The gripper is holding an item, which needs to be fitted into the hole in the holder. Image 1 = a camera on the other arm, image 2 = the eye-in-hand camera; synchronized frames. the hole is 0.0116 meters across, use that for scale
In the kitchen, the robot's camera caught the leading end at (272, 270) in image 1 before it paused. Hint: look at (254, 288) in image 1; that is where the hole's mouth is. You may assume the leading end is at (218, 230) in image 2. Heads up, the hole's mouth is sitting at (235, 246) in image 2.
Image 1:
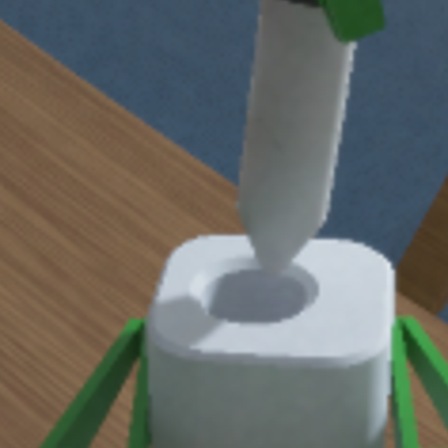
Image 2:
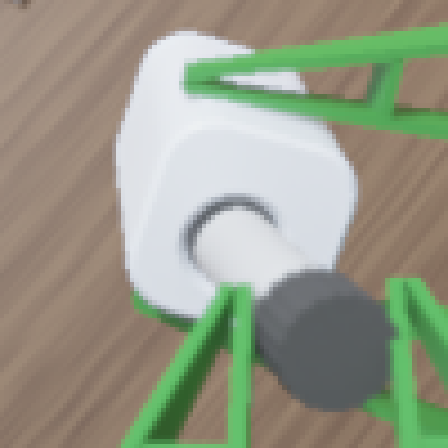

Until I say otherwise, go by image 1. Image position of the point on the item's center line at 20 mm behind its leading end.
(294, 120)

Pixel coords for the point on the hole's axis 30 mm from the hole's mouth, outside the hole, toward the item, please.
(254, 33)

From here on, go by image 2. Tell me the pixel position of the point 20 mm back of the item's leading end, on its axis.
(263, 276)

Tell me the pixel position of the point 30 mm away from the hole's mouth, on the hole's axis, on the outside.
(265, 345)

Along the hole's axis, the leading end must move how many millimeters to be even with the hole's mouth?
0.8 mm

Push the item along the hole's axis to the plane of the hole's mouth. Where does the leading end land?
(217, 228)

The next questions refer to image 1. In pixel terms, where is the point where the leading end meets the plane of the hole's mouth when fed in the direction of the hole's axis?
(272, 276)

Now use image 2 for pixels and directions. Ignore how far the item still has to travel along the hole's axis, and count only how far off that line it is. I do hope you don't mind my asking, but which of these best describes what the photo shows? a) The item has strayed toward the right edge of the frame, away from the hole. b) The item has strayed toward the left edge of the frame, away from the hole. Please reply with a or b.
b

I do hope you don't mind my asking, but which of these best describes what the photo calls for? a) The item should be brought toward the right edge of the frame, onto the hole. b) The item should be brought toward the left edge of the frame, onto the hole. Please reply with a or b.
a

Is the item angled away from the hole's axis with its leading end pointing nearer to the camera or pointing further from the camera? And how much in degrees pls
2° further

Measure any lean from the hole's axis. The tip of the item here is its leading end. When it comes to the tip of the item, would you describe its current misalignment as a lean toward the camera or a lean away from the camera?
Away

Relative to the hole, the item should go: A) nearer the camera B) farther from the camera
B

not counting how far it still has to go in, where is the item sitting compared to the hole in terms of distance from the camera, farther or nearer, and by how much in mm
nearer, 2.9 mm

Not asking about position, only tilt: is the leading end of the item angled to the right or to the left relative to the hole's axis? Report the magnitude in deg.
10° left

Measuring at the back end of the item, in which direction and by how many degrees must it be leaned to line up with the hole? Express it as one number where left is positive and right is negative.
+10°
